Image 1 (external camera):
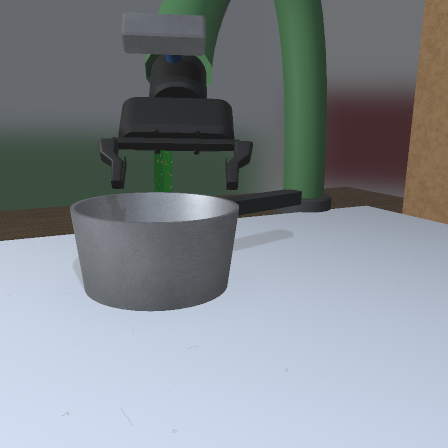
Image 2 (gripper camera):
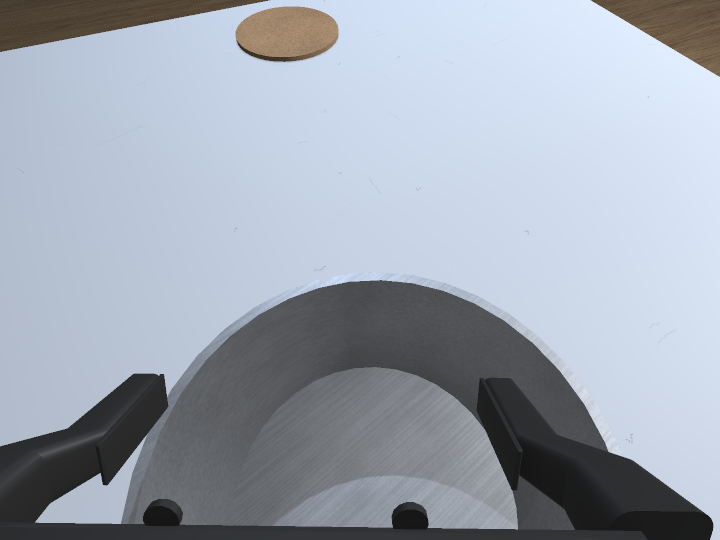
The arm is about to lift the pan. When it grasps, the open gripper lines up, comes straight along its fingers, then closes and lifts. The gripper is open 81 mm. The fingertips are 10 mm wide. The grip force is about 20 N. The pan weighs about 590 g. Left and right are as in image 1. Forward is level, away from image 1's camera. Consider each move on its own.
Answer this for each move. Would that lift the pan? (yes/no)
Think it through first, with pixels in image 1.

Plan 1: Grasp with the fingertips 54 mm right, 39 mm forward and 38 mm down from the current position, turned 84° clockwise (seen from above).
Open fingertips: [232, 214] and [251, 234]
Their height above the table: 49 mm
Way in: a finger hits the pan at [256, 197].
Answer: no

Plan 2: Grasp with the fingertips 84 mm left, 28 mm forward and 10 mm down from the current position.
Open fingertips: [31, 190] and [128, 191]
Their height above the table: 77 mm
Way in: clear.
Between the pads: nothing. They close 8 mm to the side of it.
Answer: no
